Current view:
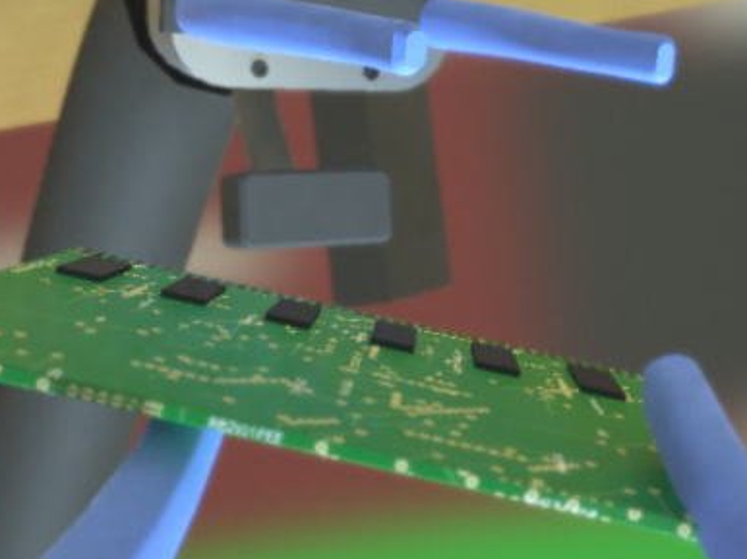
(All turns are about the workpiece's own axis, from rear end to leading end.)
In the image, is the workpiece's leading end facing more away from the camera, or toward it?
away
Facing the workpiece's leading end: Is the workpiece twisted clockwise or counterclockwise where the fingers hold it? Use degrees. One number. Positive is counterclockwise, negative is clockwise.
13
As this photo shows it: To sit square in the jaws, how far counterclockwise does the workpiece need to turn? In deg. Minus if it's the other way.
13
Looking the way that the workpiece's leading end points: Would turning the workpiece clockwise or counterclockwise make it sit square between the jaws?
counterclockwise
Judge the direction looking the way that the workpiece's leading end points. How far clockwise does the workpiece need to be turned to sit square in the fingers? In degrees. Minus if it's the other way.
-13
